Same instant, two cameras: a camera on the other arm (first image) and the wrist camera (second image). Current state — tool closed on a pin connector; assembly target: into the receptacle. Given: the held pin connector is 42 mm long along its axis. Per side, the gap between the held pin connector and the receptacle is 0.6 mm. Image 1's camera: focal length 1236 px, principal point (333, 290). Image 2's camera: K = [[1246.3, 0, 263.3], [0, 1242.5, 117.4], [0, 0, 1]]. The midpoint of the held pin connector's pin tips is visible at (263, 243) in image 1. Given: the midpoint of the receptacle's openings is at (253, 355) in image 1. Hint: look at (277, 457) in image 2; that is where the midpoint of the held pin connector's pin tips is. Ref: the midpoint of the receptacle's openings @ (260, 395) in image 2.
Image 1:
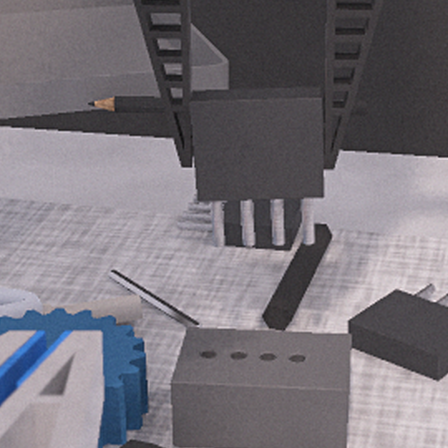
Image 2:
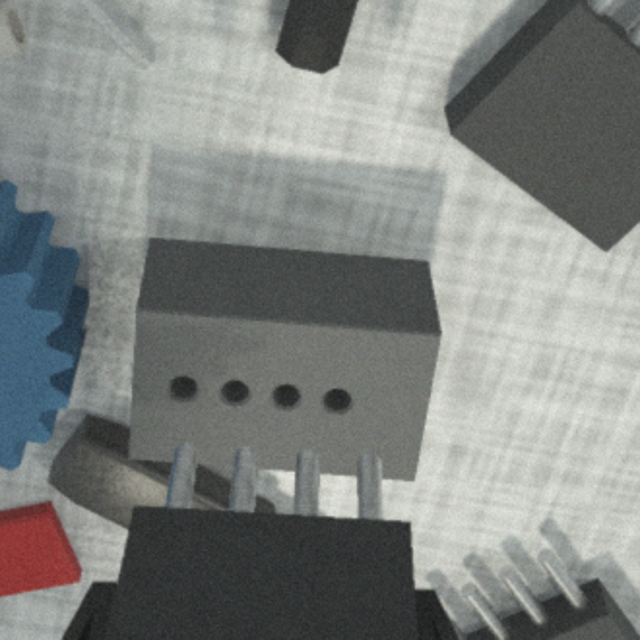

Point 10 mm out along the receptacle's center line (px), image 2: (259, 438)
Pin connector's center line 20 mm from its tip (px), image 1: (260, 174)
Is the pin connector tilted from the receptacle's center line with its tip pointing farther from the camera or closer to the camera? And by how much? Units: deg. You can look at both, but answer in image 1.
0.0°
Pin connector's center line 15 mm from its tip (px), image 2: (271, 542)
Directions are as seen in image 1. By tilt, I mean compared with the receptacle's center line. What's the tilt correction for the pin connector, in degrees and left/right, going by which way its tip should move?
2.6° left
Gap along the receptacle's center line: 28 mm
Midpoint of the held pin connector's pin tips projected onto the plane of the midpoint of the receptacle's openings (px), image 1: (263, 333)
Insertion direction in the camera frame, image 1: [-0.03, 0.88, 0.47]
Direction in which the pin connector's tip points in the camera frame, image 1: [0.02, 0.88, 0.47]
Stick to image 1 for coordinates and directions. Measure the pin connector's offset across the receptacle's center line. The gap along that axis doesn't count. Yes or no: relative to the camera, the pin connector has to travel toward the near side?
Yes
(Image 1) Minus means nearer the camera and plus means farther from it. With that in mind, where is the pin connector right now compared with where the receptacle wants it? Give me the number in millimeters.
+12 mm
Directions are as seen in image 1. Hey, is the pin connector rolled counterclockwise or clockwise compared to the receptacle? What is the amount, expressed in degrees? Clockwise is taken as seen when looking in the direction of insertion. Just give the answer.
4.2° counterclockwise
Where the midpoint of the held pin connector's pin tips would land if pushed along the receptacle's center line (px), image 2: (279, 332)
